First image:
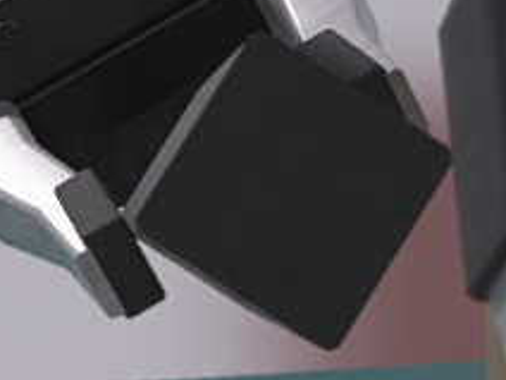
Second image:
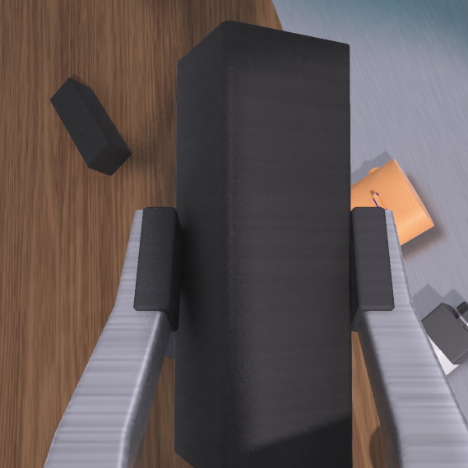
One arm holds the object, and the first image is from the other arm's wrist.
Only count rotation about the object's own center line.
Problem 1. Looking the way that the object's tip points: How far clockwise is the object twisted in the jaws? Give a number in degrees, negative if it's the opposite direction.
+27
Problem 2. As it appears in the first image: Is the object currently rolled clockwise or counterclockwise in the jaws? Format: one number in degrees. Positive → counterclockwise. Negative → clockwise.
+27
